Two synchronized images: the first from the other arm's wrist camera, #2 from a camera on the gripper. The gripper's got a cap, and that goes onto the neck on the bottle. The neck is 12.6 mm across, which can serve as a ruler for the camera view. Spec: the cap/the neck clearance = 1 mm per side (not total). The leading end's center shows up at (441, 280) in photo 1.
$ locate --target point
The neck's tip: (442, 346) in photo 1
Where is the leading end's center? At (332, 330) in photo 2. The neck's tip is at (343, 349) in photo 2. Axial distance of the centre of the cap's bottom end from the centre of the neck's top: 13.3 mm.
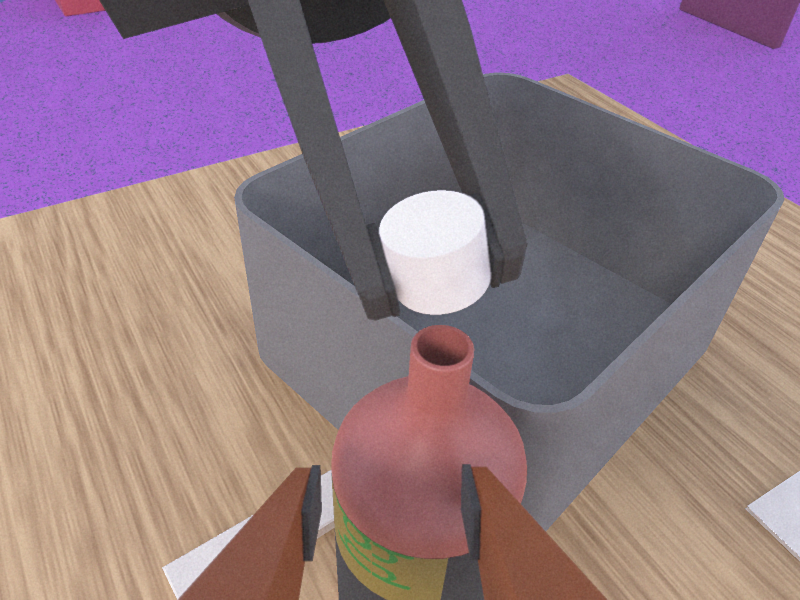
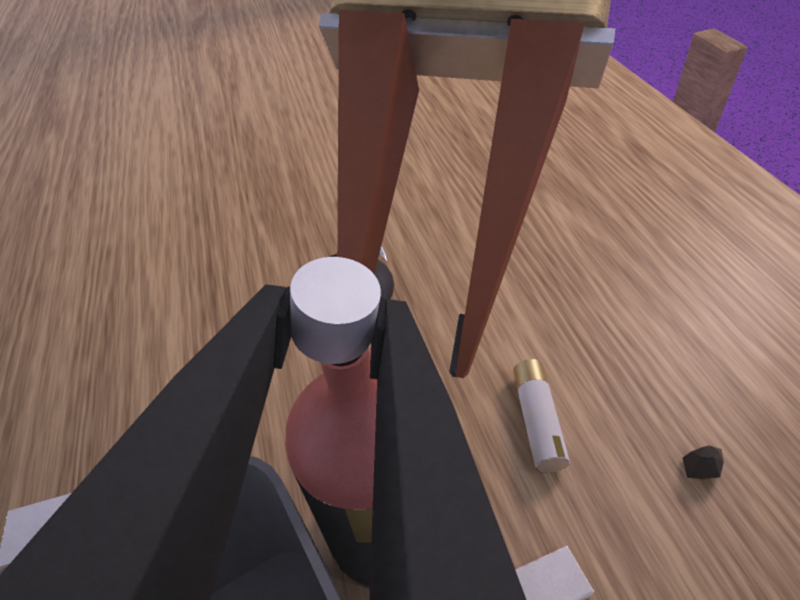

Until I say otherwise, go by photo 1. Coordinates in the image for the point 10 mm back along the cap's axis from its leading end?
(434, 240)
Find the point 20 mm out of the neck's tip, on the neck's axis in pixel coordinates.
(451, 269)
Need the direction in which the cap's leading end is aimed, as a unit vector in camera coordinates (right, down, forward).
[0.18, 0.70, 0.69]
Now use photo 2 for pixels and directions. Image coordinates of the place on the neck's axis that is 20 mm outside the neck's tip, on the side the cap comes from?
(330, 294)
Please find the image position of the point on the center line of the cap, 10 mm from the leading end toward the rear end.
(334, 301)
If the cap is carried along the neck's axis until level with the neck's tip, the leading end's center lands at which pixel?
(341, 365)
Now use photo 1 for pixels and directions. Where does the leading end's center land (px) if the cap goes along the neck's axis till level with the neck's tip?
(436, 329)
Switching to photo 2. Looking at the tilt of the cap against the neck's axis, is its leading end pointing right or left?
left
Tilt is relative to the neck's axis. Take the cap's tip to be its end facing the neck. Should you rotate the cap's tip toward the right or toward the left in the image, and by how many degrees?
Toward the right, 12°
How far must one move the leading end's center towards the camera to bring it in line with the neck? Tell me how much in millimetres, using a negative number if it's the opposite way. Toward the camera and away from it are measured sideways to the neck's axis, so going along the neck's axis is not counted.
-5
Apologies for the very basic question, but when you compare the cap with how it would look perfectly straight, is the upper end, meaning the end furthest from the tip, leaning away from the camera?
No
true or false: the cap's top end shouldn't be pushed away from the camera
false
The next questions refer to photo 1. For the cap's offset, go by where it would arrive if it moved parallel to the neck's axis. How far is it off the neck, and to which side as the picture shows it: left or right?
2 mm to the left
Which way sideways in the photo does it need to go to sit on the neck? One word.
right
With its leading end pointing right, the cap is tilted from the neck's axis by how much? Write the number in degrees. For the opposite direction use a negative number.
12
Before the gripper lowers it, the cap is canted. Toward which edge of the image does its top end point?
Left
